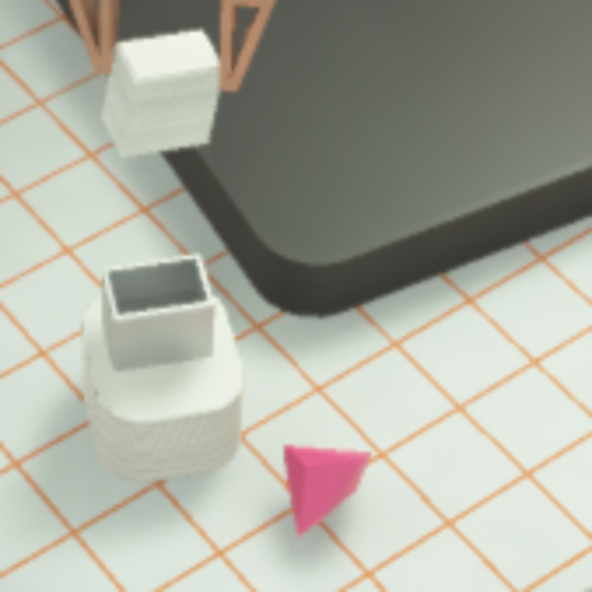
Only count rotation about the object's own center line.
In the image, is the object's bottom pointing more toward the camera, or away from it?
away
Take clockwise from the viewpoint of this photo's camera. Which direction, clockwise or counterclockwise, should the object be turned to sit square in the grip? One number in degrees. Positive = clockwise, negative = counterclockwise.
32
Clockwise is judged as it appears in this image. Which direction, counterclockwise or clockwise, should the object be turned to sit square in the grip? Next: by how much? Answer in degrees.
32° clockwise
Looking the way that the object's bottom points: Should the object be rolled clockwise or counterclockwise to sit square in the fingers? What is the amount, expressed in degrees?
32° clockwise
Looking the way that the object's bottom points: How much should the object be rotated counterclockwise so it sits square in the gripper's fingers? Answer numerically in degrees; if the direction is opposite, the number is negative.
-32
